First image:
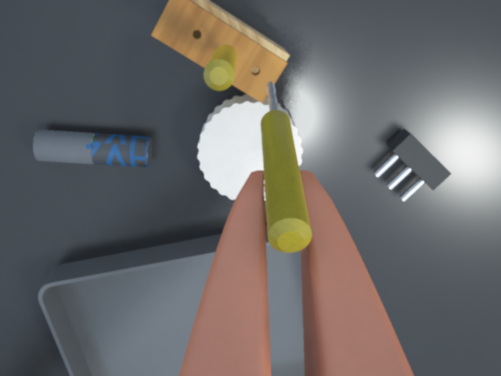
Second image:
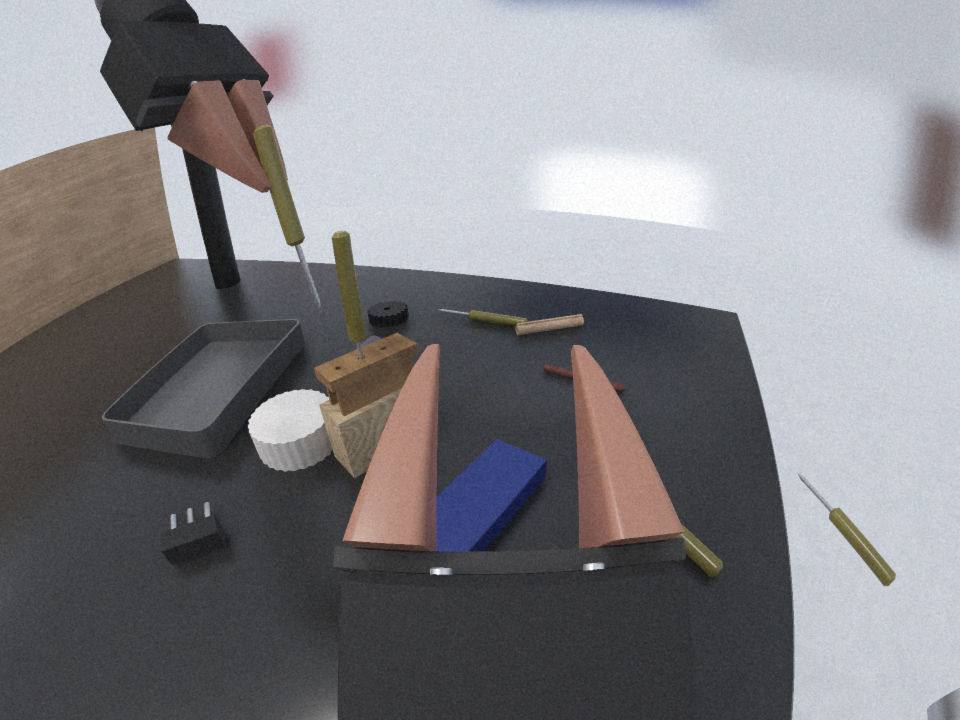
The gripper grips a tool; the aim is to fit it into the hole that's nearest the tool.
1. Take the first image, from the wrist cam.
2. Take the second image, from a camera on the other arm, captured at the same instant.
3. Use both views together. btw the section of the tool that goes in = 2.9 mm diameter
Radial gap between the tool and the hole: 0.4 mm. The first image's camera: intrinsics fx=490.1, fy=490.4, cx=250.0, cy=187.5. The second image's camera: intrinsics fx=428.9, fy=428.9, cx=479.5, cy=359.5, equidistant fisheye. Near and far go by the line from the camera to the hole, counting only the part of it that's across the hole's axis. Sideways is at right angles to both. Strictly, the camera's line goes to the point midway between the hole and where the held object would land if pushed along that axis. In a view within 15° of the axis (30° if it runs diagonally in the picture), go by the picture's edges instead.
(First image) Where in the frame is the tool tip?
(270, 81)
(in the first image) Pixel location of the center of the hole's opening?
(255, 70)
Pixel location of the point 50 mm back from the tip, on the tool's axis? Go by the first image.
(277, 141)
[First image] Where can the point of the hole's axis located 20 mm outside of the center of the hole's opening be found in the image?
(256, 77)
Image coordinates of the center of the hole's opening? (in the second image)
(338, 367)
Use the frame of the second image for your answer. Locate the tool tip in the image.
(321, 311)
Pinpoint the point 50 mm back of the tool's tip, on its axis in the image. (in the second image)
(288, 217)
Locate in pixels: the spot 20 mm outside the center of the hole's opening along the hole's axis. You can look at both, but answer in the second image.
(331, 334)
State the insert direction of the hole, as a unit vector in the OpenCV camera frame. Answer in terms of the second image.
[0.04, 0.86, 0.50]
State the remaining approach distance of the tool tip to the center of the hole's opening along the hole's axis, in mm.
35.3 mm
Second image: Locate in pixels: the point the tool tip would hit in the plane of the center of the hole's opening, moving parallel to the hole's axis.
(334, 372)
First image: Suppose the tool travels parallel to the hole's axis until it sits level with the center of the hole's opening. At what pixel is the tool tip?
(266, 69)
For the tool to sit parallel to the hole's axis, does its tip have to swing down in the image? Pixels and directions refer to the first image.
Yes
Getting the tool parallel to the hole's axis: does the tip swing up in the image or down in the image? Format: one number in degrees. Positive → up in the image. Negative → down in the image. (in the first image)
-11
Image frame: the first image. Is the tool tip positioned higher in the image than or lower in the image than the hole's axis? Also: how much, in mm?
Higher, 0.7 mm
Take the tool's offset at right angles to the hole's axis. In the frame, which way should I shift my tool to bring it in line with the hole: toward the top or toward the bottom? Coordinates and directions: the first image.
bottom
